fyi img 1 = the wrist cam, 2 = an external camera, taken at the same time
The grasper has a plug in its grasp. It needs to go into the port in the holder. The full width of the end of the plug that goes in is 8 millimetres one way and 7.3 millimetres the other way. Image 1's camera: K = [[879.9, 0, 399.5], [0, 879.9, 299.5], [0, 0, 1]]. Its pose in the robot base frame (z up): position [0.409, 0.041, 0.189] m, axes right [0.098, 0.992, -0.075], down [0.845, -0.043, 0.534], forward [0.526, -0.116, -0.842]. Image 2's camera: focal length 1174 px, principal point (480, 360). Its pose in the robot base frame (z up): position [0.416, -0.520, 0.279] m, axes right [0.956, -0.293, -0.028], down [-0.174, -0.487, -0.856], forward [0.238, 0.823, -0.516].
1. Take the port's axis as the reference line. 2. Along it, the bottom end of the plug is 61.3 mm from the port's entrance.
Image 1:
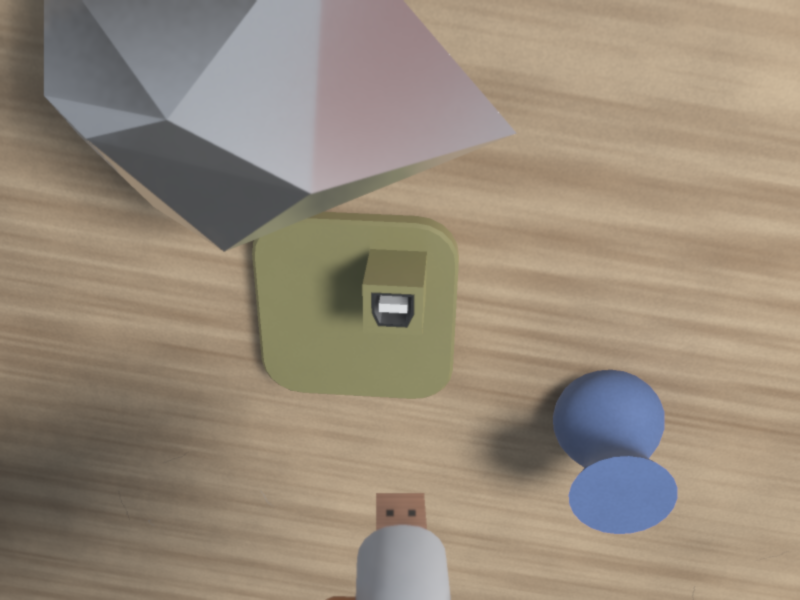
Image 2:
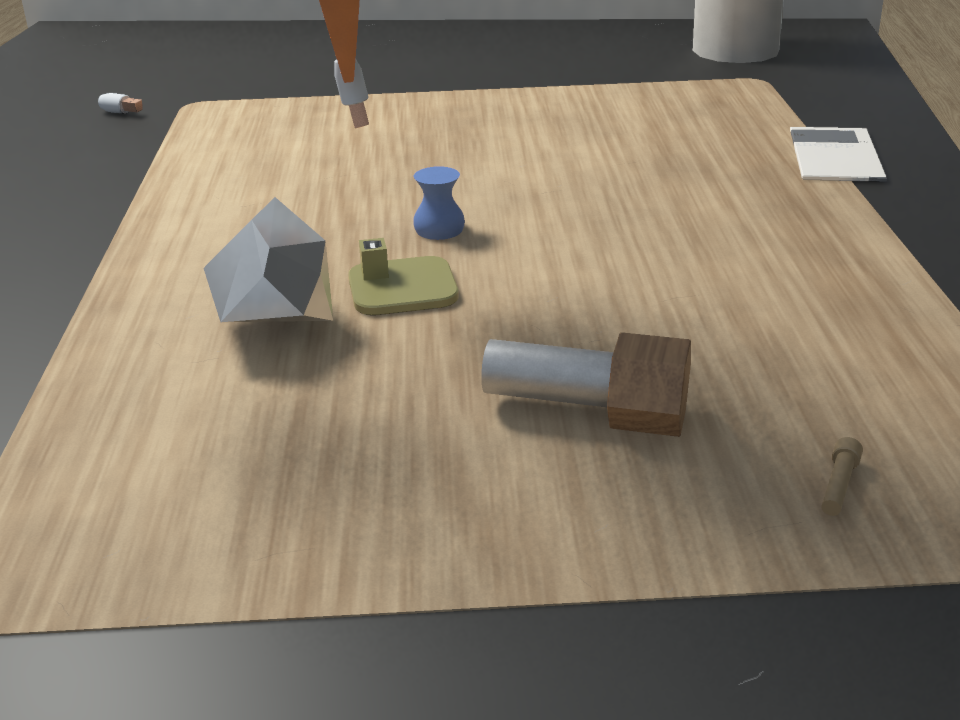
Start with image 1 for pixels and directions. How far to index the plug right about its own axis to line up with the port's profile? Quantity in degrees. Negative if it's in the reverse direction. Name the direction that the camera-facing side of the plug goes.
0
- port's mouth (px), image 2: (372, 244)
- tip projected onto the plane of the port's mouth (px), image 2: (371, 239)
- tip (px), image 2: (361, 124)
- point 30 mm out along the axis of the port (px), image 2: (368, 189)
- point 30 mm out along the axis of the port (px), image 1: (380, 392)
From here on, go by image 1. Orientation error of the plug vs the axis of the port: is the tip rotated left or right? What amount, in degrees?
5° left
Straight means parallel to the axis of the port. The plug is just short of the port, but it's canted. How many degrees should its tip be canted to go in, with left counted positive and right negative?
-5°
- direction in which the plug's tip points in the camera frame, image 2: [0.20, 0.87, 0.45]
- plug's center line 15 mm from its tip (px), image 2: (353, 94)
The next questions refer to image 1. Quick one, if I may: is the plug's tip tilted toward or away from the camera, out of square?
Away
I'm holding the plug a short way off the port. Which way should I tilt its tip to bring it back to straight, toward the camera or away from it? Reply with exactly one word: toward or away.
toward
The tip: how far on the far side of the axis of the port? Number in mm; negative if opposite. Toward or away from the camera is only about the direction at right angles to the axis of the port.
-0.6
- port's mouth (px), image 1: (392, 310)
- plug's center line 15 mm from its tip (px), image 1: (401, 570)
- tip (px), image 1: (399, 510)
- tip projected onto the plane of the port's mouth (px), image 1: (420, 311)
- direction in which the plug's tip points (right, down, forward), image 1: [-0.02, -0.39, 0.92]
